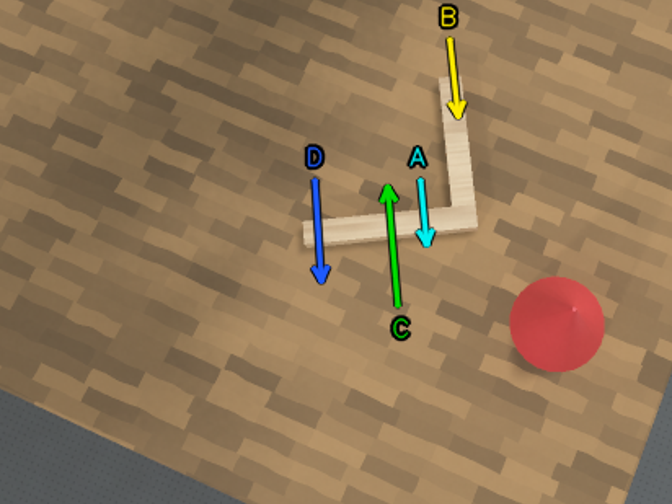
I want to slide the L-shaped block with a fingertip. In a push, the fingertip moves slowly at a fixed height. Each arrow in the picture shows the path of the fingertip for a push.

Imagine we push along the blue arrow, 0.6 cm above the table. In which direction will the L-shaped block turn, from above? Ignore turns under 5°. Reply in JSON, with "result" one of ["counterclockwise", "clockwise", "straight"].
{"result": "counterclockwise"}
